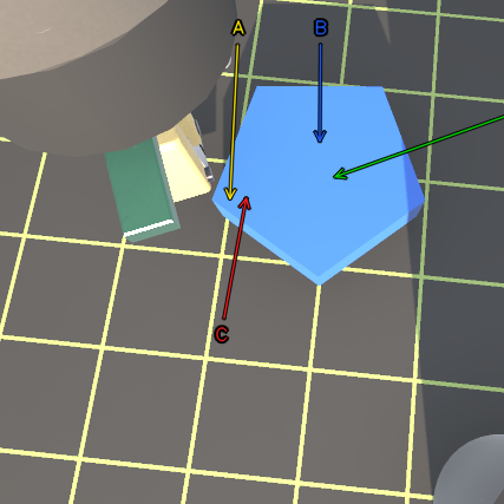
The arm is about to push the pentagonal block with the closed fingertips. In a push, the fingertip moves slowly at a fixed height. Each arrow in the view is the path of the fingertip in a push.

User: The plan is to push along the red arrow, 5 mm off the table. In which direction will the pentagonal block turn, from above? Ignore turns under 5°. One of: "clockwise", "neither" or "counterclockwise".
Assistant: clockwise
